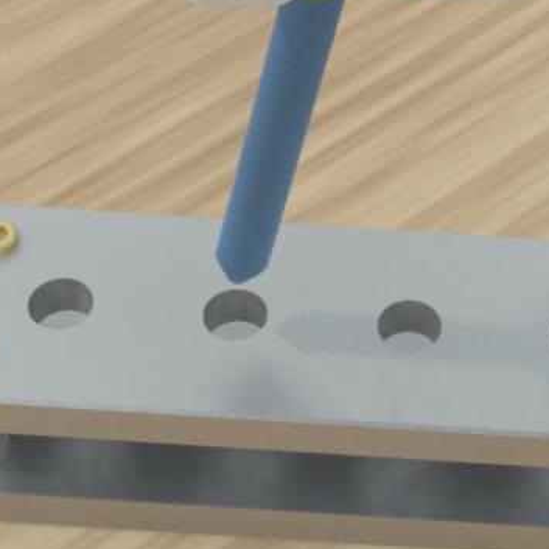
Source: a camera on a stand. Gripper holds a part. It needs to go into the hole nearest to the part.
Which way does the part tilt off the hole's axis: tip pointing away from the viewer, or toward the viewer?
Away

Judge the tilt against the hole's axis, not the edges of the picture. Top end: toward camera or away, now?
toward

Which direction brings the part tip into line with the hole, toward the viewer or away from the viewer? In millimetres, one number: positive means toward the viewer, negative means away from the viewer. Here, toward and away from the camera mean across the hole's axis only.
-1.8

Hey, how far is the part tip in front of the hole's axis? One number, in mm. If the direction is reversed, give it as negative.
1.8

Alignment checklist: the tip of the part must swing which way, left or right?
right

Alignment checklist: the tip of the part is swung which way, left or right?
left
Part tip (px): (237, 275)
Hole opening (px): (235, 314)
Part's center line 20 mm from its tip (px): (272, 147)
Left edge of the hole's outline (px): (202, 317)
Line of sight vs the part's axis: 37.8°
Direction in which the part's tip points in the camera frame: [-0.25, 0.68, 0.69]

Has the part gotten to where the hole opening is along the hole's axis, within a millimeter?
No
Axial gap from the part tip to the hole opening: 8.7 mm
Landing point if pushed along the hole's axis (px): (240, 328)
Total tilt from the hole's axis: 11.5°
